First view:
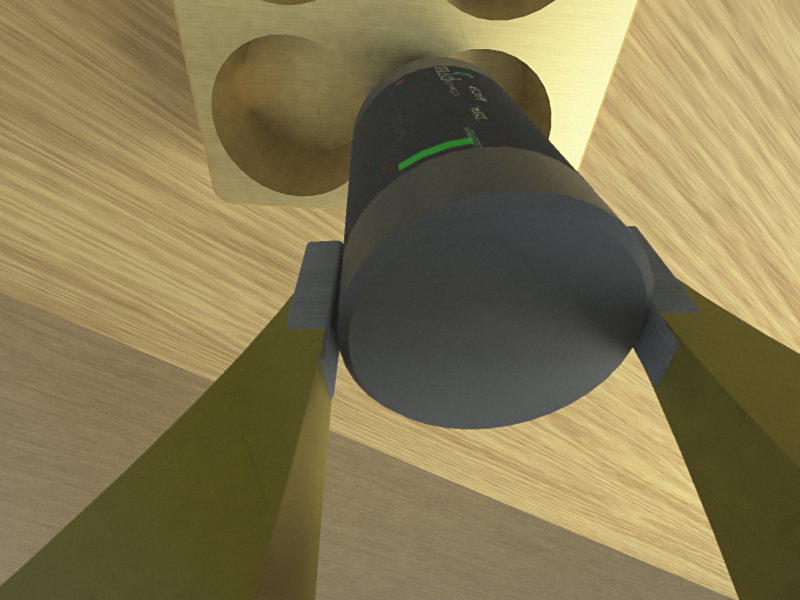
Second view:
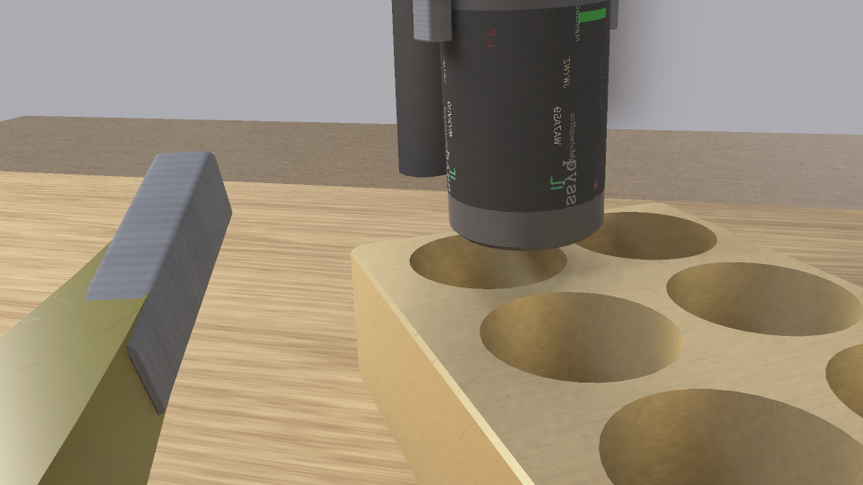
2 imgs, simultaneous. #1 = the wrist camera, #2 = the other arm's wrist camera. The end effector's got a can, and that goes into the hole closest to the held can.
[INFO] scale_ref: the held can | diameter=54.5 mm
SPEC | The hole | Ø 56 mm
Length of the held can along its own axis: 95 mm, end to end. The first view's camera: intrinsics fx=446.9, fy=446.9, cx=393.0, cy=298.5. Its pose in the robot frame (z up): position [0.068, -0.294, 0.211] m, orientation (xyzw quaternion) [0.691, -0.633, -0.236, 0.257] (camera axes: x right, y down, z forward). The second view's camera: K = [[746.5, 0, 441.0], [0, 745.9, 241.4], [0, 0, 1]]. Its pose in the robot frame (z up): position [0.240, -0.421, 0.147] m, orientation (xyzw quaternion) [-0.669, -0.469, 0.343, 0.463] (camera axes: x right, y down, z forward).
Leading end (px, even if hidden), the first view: [432, 145]
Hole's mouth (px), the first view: [471, 136]
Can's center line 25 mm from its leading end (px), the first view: [442, 176]
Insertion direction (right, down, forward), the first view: [0.00, -0.65, 0.76]
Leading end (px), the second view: [525, 222]
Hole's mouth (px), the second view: [487, 258]
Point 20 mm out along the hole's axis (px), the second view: [487, 204]
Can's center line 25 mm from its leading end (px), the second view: [524, 155]
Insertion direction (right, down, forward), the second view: [0.03, 0.94, 0.34]
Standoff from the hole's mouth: 11 mm
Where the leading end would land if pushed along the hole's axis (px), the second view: [525, 252]
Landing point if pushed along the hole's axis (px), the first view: [430, 133]

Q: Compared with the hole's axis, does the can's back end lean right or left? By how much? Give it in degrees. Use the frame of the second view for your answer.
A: 1° left

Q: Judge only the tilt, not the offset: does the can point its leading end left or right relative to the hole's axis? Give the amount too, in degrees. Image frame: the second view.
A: 1° right

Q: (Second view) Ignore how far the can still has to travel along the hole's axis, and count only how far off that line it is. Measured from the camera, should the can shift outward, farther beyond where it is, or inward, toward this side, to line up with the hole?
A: Inward

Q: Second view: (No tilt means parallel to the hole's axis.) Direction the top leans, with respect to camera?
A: Toward the camera.

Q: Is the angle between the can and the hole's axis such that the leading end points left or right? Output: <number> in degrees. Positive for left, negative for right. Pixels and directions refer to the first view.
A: 3

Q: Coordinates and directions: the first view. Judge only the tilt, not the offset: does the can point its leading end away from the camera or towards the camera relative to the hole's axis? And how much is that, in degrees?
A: 1° away
